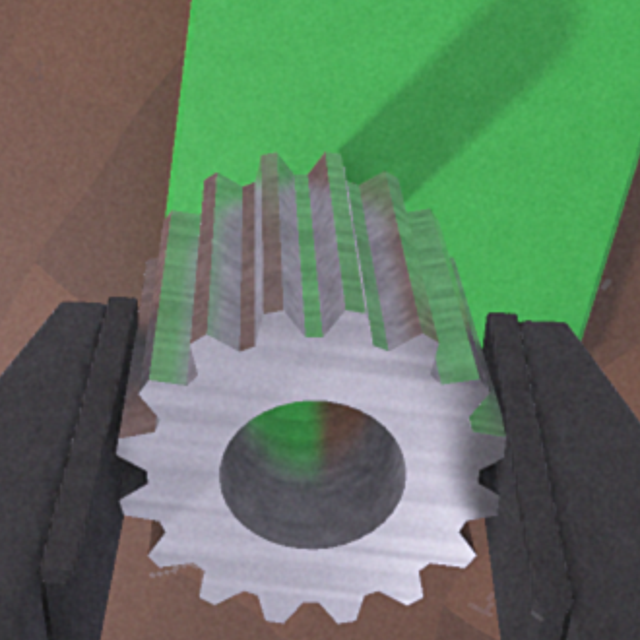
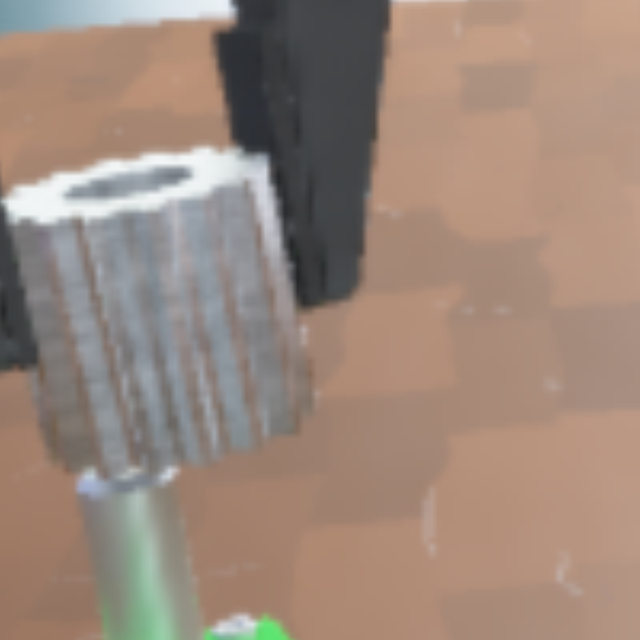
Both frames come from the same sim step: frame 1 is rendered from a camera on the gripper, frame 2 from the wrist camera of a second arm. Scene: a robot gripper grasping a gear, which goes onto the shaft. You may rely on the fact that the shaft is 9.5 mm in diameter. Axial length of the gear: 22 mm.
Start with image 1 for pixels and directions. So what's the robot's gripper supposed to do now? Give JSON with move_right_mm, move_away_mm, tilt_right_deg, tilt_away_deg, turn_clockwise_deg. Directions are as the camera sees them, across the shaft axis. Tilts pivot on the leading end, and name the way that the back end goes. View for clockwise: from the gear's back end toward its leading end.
{"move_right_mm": 3.0, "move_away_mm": 11.0, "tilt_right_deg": -3, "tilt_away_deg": 2, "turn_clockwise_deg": 0}
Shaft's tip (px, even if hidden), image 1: (334, 366)
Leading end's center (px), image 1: (300, 291)
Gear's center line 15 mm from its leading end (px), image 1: (307, 405)
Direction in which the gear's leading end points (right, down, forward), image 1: [0.02, -0.41, 0.91]
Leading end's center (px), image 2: (184, 429)
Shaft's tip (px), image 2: (122, 467)
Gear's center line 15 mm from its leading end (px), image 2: (147, 268)
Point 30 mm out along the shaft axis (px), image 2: (62, 146)
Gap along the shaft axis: 5.0 mm
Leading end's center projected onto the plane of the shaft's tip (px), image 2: (193, 482)
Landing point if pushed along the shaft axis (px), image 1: (301, 258)
